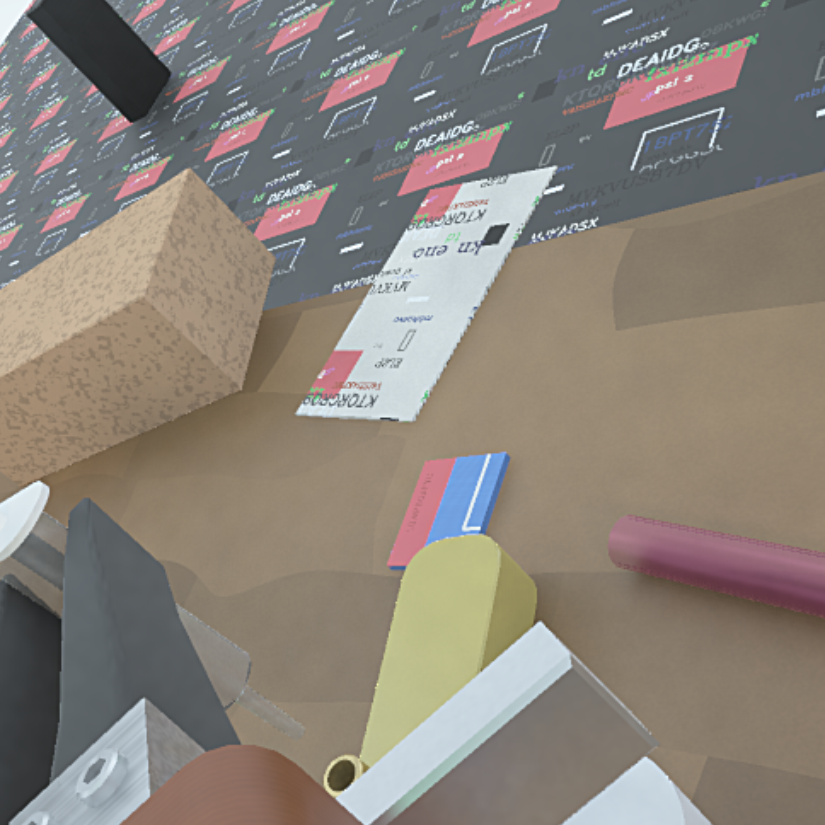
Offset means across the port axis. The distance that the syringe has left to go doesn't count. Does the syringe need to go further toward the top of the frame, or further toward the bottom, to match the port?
Further toward the bottom
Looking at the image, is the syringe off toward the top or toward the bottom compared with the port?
It's off toward the top of the image.
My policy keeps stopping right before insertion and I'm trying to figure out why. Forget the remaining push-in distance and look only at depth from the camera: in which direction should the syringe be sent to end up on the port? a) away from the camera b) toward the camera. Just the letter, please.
b
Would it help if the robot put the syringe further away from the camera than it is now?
No
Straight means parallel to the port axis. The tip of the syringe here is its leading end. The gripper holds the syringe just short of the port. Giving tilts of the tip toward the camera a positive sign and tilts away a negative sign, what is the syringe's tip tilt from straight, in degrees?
+10°
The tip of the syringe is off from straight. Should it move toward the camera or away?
away
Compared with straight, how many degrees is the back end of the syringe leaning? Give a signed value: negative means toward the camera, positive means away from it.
+10°
